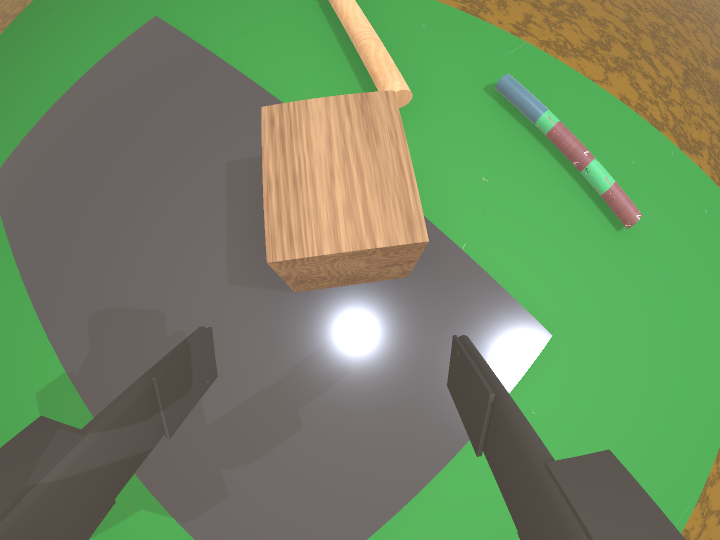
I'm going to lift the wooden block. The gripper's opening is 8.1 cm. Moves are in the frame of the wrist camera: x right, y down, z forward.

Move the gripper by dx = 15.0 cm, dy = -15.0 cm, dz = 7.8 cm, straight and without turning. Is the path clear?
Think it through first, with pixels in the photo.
Path of the gripper's tip: (329, 359) to (567, 91)
Height above the table: 7.6 cm to 3.6 cm
After 5.8 cm, a finger hits the wooden block at (313, 256).
Answer: No.
